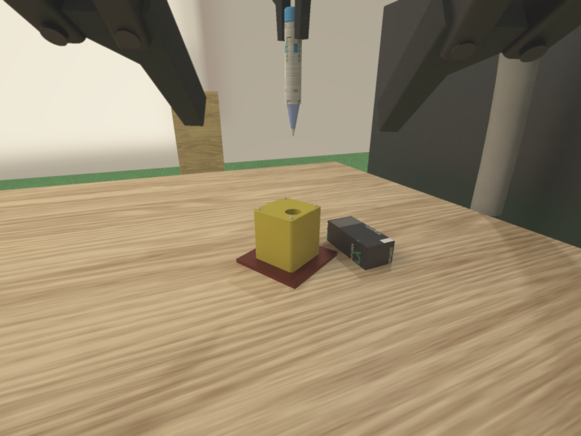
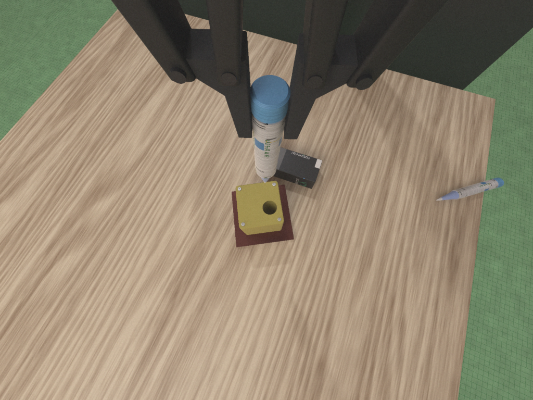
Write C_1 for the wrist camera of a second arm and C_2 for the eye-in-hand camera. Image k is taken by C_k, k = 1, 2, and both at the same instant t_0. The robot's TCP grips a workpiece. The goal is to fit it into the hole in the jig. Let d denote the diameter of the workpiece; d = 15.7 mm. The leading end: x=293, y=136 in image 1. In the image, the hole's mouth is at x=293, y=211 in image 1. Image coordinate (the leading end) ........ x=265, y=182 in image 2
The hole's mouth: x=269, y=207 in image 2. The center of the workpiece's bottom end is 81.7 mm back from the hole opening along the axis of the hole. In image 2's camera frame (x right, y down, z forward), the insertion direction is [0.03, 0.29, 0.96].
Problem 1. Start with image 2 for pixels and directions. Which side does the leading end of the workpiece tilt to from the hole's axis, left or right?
left

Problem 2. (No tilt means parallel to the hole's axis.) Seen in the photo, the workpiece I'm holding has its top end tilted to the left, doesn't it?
No
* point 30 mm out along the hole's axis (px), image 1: x=293, y=185
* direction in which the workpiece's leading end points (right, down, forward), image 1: [0.00, 0.90, 0.44]
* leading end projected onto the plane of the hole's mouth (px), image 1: x=292, y=210
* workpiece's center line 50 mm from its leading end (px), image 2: x=266, y=157
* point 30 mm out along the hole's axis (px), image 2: x=269, y=201
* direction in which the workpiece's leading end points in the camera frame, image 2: [-0.03, 0.24, 0.97]

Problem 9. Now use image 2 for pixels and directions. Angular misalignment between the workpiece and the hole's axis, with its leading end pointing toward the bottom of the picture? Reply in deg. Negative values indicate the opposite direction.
-3

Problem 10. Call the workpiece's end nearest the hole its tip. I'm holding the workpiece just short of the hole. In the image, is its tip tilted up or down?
Up

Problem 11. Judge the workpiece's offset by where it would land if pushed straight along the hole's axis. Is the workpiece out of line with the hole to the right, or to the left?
left

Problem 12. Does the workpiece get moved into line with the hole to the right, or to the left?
right
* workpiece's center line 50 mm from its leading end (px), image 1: x=293, y=82

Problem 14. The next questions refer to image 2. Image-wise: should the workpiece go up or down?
Down

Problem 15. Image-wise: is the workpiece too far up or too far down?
Too far up
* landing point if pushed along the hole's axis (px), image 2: x=267, y=205

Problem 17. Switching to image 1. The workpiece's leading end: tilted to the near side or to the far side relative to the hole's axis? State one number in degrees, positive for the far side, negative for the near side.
4

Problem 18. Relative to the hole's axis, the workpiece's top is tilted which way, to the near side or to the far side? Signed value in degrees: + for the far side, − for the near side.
-4
